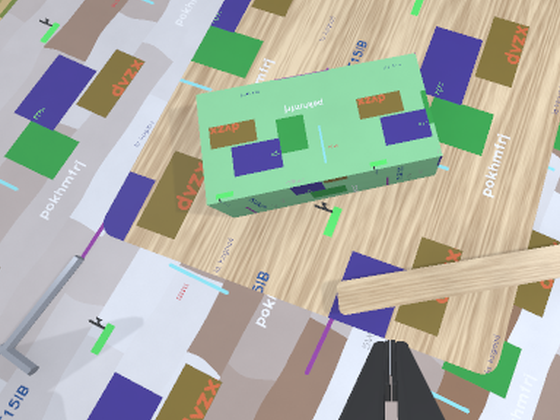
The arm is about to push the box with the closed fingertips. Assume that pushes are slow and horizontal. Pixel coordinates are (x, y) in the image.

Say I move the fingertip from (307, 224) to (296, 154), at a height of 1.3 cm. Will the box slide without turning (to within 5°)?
No

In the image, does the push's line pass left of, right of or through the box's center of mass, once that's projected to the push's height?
Left of it

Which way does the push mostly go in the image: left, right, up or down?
up
